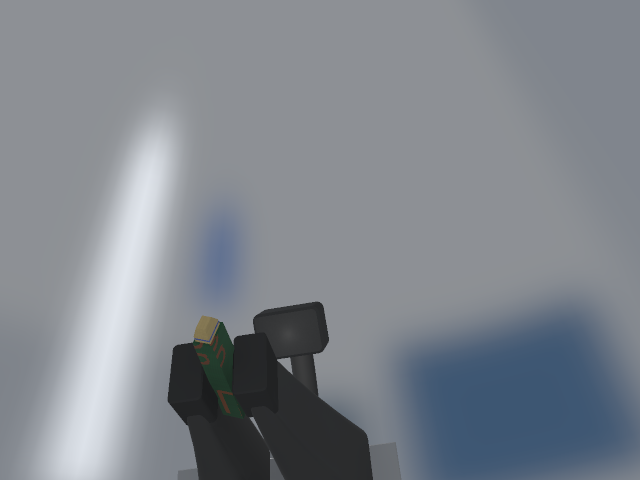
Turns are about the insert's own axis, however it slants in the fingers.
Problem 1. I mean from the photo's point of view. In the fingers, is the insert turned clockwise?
Yes

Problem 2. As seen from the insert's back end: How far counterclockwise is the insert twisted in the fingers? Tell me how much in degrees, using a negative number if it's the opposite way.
19

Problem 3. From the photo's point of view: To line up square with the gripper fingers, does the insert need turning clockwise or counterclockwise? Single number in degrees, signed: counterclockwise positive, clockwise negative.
19

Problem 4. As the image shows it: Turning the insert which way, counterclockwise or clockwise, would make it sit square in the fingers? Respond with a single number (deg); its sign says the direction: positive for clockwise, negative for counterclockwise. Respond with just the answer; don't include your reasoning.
-19
